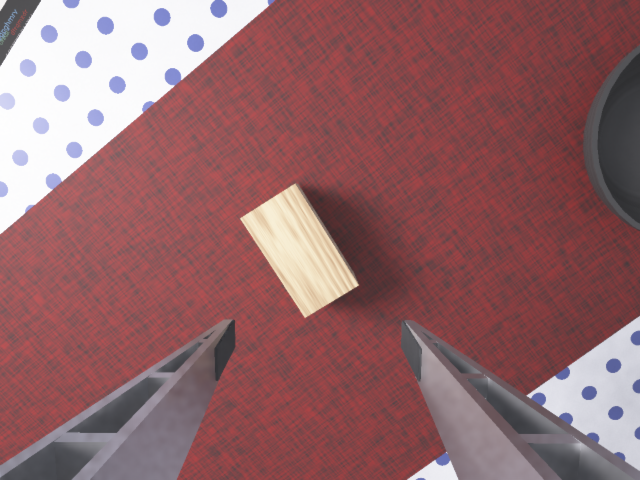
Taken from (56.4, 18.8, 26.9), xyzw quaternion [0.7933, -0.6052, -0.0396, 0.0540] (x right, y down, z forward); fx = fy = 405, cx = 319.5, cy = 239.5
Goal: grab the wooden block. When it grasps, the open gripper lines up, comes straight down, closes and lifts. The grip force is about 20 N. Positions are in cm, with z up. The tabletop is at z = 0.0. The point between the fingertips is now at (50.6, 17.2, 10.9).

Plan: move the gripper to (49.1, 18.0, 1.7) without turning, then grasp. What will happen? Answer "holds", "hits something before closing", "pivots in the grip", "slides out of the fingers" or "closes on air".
slides out of the fingers

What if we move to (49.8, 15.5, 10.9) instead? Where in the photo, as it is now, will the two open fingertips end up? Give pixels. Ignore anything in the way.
(271, 361) and (435, 362)

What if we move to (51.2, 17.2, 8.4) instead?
(248, 303) and (393, 303)

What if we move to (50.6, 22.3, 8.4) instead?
(139, 286) and (285, 286)

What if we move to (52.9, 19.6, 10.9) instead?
(189, 265) and (359, 266)
